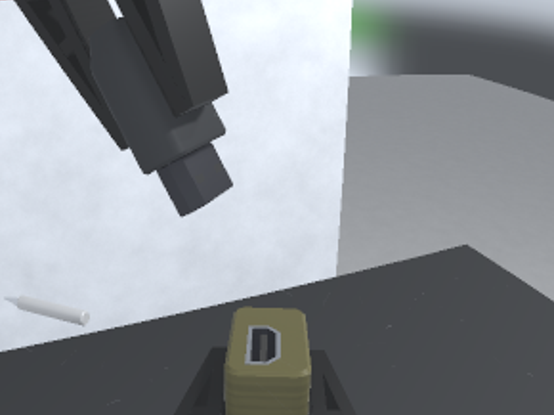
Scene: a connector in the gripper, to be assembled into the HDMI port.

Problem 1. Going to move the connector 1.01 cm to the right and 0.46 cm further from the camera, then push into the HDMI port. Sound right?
No. Tilt the connector's back end 28° to the right and 6° nearer to the camera, pivoting on its tip. Turn it 26° anticlockwise, as seen from its back end. Then make that move, and push it straight in.
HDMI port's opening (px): (263, 344)
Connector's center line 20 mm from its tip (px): (158, 98)
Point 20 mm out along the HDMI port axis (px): (266, 250)
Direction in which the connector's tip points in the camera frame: [0.45, 0.87, 0.21]
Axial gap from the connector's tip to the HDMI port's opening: 3.10 cm
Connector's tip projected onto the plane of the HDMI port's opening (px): (212, 354)
